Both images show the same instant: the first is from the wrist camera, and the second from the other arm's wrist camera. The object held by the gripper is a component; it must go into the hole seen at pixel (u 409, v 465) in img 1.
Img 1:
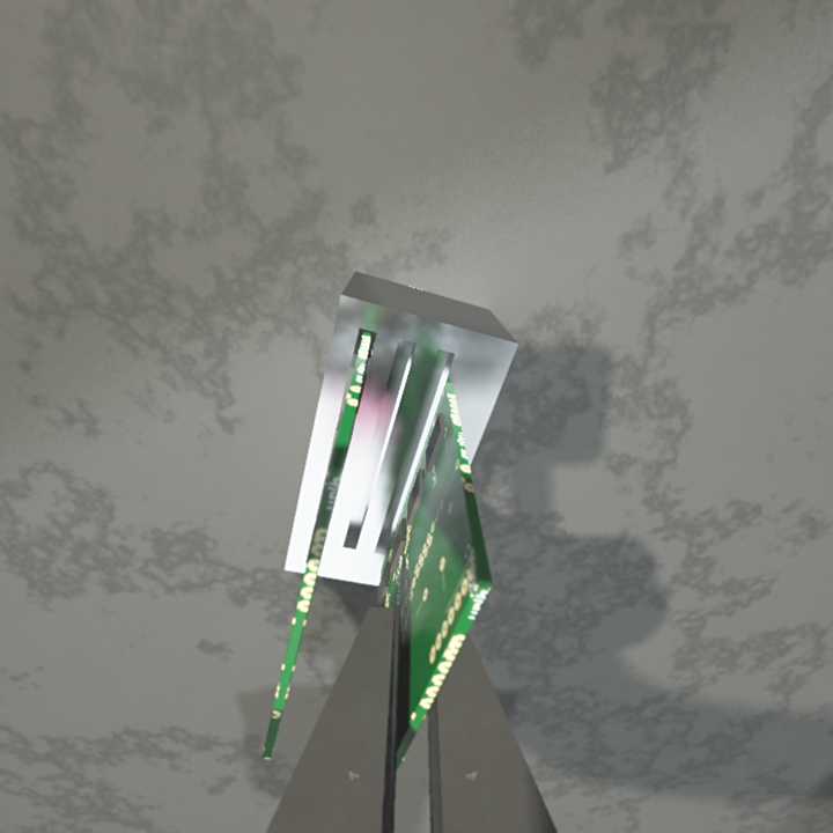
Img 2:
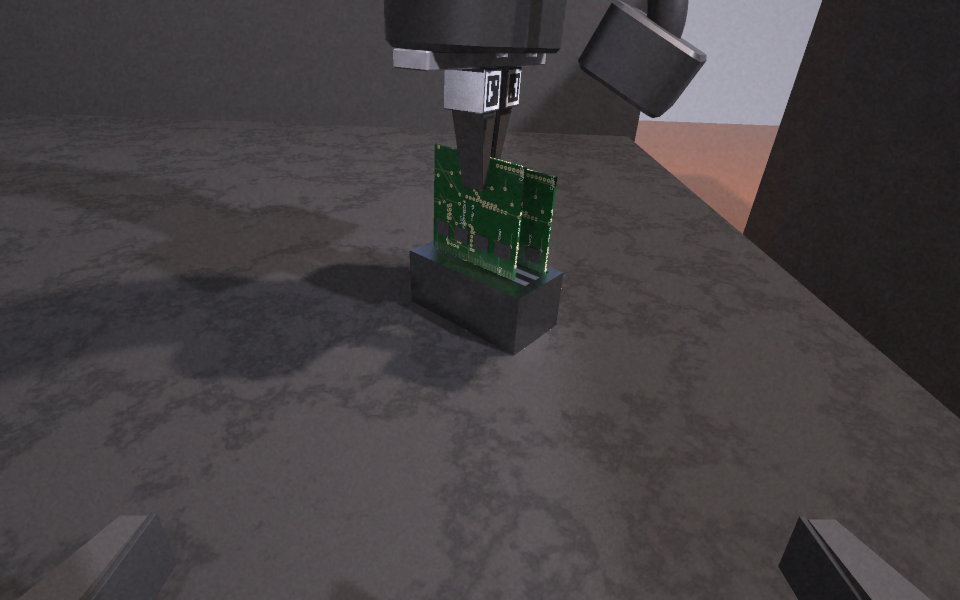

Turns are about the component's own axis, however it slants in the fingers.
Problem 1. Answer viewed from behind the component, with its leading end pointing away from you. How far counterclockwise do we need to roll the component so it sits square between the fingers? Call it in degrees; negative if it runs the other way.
16
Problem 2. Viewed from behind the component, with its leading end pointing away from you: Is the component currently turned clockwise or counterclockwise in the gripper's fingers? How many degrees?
Clockwise, 16°
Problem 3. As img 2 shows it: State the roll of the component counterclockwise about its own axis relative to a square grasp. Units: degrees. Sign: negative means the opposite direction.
-16
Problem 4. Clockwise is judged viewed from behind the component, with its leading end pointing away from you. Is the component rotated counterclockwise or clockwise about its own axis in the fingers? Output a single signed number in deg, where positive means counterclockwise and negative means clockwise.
-16
